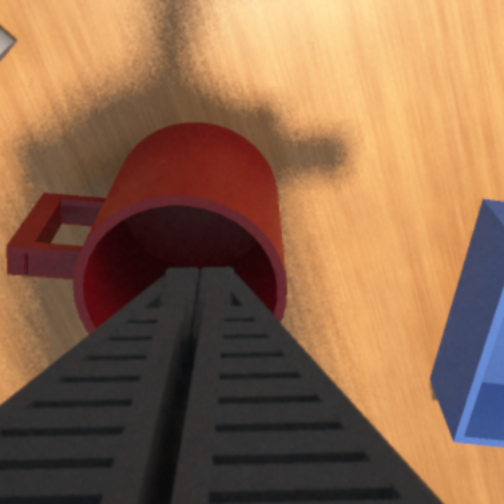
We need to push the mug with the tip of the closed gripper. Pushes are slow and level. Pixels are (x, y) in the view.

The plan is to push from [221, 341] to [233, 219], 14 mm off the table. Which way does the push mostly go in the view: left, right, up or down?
up

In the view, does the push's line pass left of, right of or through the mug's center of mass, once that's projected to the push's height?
Right of it

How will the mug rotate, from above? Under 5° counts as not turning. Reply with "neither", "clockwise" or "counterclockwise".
counterclockwise
